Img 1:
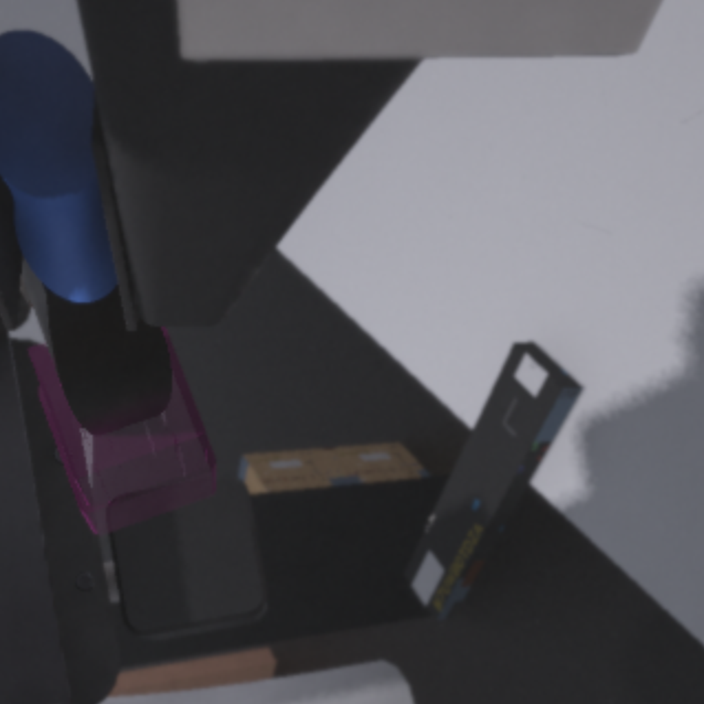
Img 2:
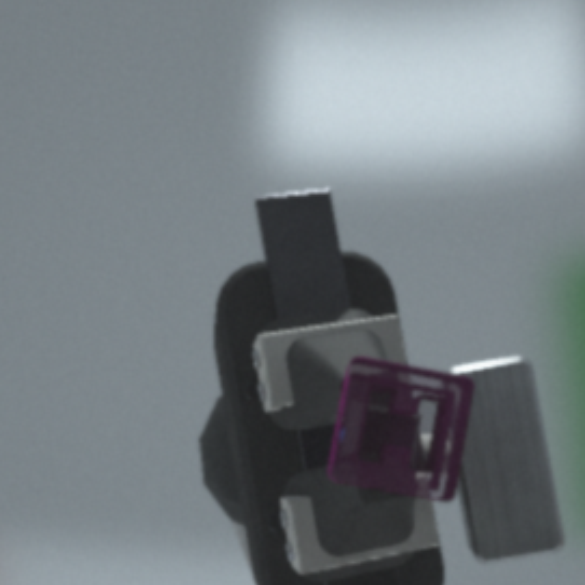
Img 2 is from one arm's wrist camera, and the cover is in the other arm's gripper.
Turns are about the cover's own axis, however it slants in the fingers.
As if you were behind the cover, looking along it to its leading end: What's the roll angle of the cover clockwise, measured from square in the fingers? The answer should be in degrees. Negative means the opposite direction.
-21

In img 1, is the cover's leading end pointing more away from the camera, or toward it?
Away

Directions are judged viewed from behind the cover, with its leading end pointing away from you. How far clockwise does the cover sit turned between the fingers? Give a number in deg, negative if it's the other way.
-21
